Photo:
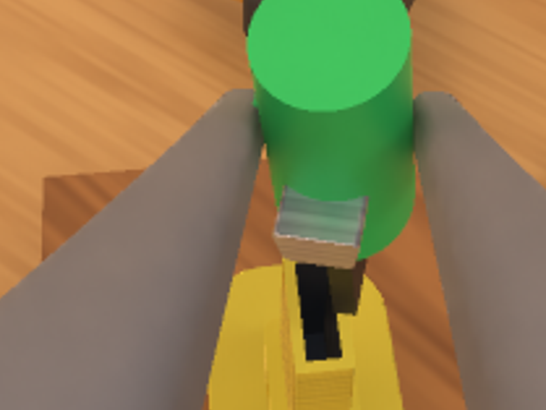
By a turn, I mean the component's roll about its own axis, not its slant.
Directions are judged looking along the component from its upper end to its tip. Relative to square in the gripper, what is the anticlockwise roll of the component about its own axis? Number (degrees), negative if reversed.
-9.8
